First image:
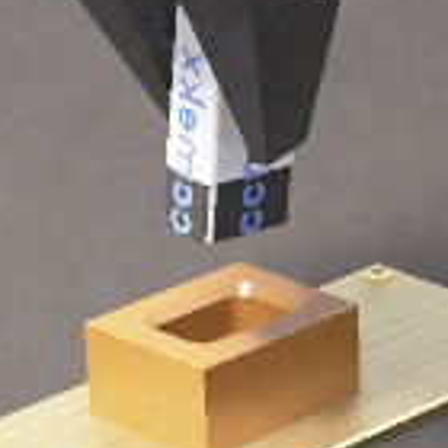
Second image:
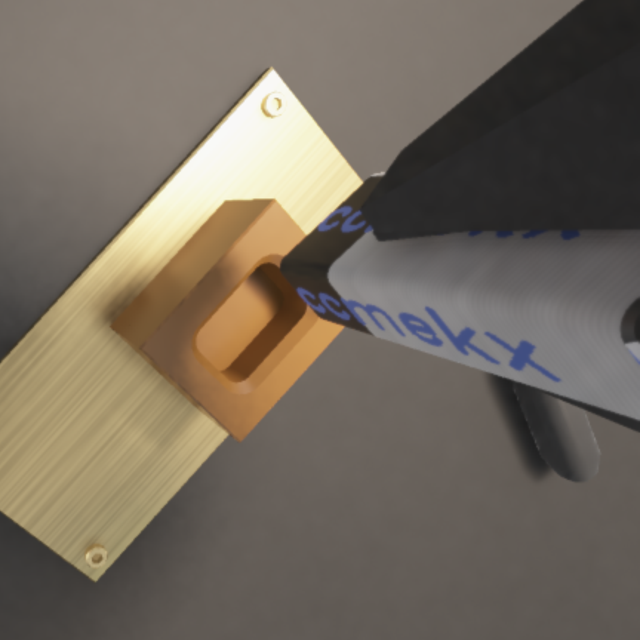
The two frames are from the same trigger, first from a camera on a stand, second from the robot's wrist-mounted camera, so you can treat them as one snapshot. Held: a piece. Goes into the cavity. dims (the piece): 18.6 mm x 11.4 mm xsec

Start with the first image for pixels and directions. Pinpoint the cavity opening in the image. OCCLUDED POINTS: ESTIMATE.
(222, 312)
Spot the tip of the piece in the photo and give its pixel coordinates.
(225, 223)
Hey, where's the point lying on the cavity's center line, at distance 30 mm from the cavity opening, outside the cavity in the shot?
(215, 145)
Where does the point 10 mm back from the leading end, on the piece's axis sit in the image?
(229, 166)
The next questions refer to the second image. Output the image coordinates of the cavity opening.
(257, 325)
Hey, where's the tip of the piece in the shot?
(349, 247)
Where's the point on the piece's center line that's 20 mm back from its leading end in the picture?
(491, 259)
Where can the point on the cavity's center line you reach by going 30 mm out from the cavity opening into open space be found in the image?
(399, 378)
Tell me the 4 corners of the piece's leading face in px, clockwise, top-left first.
(272, 265), (376, 167), (425, 230), (324, 325)
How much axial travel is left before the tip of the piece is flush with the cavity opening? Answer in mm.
22.4 mm
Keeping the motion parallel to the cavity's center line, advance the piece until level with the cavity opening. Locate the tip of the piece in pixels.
(252, 238)
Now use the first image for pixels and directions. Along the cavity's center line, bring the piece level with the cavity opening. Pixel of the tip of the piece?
(230, 349)
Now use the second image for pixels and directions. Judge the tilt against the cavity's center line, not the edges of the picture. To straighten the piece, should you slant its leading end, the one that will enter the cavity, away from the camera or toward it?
toward
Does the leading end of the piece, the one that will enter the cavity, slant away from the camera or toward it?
away
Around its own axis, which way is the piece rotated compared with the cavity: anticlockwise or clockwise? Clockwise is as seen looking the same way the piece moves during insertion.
Clockwise
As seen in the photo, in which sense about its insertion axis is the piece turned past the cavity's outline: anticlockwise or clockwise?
clockwise
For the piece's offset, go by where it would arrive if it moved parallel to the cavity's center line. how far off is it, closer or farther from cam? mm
closer, 5.9 mm
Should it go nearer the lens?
No
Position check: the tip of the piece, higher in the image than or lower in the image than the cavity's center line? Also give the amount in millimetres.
15.0 mm higher
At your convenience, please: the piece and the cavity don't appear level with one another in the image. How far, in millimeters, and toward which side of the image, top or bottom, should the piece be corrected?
Toward the bottom, 15.0 mm
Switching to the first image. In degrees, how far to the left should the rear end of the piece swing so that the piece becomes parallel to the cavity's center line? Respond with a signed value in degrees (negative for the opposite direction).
6
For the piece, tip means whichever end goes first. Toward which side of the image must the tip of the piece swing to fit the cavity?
Right
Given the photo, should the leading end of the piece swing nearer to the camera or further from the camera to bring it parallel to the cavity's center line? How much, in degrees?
1 deg nearer
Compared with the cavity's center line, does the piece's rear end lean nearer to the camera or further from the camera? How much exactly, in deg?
1 deg nearer
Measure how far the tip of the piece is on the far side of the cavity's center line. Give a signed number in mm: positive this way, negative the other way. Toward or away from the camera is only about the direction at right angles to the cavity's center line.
-16.0
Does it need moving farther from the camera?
Yes.
